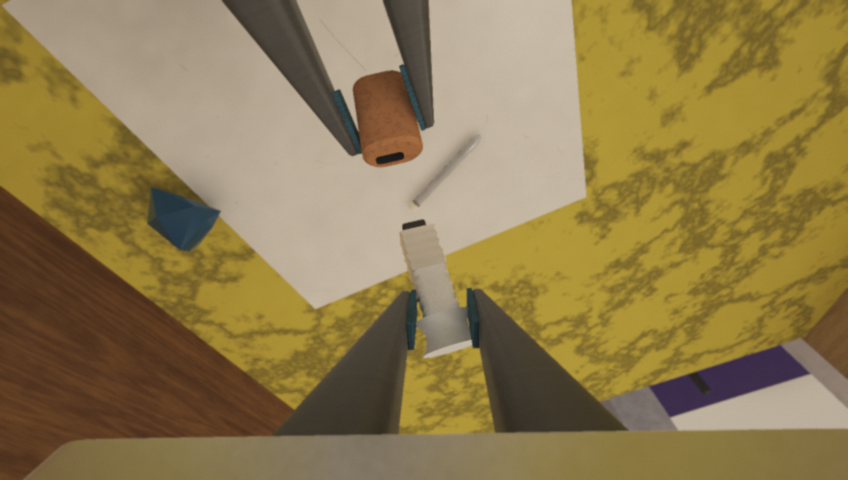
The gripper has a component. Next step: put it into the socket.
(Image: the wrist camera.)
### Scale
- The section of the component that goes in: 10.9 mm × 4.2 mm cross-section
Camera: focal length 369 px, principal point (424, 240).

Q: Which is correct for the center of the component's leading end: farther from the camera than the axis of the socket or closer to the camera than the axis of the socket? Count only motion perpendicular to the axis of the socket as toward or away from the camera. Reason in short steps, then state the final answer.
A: Tip at (413, 223), socket at (390, 158)
Gap along the axis ≈ 22.4 mm
Pushed straight in, it lands at (404, 182)
Its miss has a component of 26.5 px farther from the camera
Scale that way ≈ 1.31 px/mm
Offset = 26.5 / 1.31 = 20.2 mm
Final answer: farther
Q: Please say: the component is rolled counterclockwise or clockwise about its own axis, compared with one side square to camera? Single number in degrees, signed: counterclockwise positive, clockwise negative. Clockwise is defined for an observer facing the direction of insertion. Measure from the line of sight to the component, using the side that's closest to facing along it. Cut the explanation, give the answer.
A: -10
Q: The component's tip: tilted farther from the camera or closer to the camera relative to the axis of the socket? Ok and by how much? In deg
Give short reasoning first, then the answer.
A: If it were straight, the component would be seen about 63° from end-on
It's seen about 62° from end-on
Its back end leans 63 - 62 = 1° closer to the camera, so its tip points farther from the camera
Final answer: farther, 1 deg
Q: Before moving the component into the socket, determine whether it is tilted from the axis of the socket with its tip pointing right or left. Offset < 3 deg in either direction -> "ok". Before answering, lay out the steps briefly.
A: Tip at (413, 223)
50 mm back along its center line: (446, 329)
If it were straight, that would be at (435, 332)
The difference has a component of 11.6 px right
At about 2.52 px/mm, that's 11.6 / 2.52 = 4.6 mm
Its back end leans asin(4.6 / 50) = 5° that way, so its tip points left
Final answer: left
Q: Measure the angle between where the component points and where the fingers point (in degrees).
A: 48 deg
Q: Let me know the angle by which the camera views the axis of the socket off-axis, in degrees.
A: 52 deg
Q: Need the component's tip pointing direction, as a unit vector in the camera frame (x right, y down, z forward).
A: [-0.28, -0.86, 0.43]
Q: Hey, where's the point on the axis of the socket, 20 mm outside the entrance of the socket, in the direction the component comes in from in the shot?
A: (397, 197)
